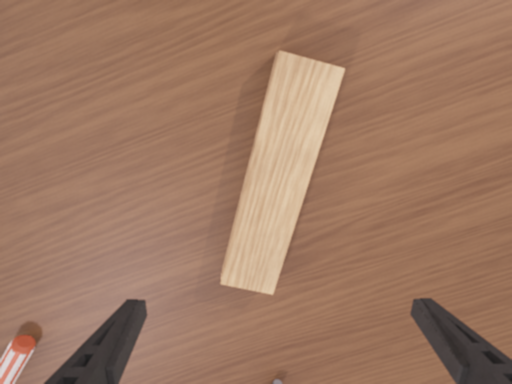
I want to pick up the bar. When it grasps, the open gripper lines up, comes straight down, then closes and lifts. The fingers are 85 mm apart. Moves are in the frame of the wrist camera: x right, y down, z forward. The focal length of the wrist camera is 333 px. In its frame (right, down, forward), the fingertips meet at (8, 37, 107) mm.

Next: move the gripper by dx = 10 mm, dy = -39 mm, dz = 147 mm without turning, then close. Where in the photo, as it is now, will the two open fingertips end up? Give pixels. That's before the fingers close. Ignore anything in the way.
(223, 189) and (335, 189)

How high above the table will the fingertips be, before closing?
15 mm

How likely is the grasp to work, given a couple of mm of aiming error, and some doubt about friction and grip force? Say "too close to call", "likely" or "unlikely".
likely
